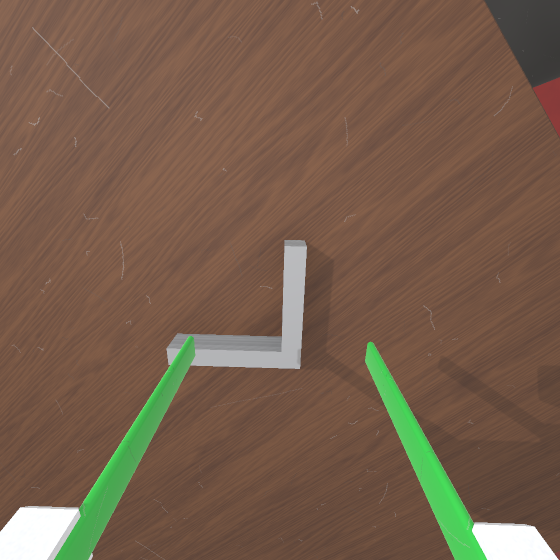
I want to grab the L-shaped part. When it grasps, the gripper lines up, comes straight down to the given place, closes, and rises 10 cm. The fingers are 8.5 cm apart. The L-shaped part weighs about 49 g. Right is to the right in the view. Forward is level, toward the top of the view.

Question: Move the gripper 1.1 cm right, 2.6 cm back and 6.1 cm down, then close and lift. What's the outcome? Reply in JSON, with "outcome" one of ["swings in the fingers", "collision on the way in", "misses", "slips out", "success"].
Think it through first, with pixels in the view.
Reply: Open fingertips: [238, 331] and [354, 335]
Their height above the table: 1.6 cm
Way in: clear.
The fingers overlap it by 0.5 cm from their tips.
Width at the pads: 1.4 cm
Once gripped, the pads press on it head-on.
Weight: about 49 g
Center of mass: [260, 327], 2.4 cm horizontally from the middle of where it's gripped
The pads can hold that.
Answer: {"outcome": "success"}
